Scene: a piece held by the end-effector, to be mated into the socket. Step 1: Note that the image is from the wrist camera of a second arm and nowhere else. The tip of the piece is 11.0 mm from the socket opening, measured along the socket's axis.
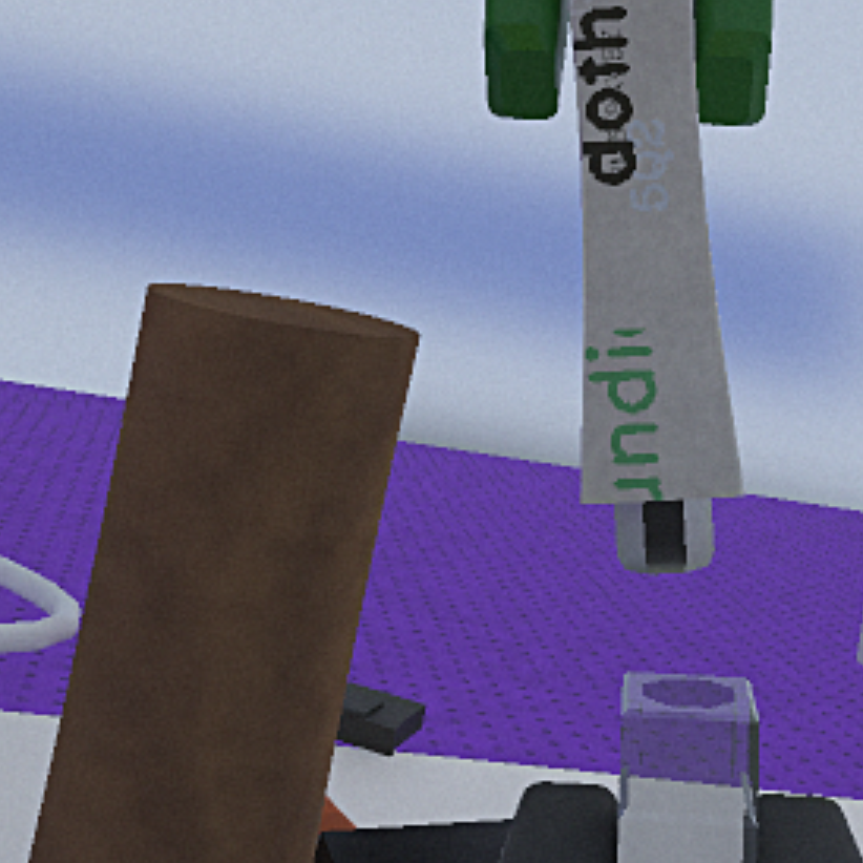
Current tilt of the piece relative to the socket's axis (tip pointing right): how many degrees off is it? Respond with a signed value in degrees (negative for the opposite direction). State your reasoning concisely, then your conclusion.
Tip at (666, 564)
30 mm back along its center line: (638, 119)
If it were straight, that would be at (679, 119)
The difference has a component of 41.2 px left
At about 14.53 px/mm, that's 41.2 / 14.53 = 2.8 mm
Its back end leans asin(2.8 / 30) = 5° that way, so its tip points right
So: 5
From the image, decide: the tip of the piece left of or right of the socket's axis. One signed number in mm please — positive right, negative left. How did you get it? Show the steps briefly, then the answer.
Tip at (666, 564), socket at (688, 692)
Gap along the axis ≈ 11.0 mm
Pushed straight in, it lands at (661, 732)
Its miss has a component of 26.0 px left
Scale that way ≈ 14.43 px/mm
Offset = 26.0 / 14.43 = 1.8 mm
So: -1.8
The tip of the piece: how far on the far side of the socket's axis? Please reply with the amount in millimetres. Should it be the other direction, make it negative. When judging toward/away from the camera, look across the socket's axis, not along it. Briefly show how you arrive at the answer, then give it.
Tip at (666, 564), socket at (688, 692)
Gap along the axis ≈ 11.0 mm
Pushed straight in, it lands at (661, 732)
Its miss has a component of 41.1 px toward the camera
Scale that way ≈ 4.56 px/mm
Offset = 41.1 / 4.56 = 9.0 mm
So: -9.0
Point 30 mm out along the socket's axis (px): (700, 276)
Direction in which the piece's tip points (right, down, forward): [0.06, 0.99, -0.08]
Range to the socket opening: 11.6 cm
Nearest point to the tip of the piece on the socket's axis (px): (692, 538)
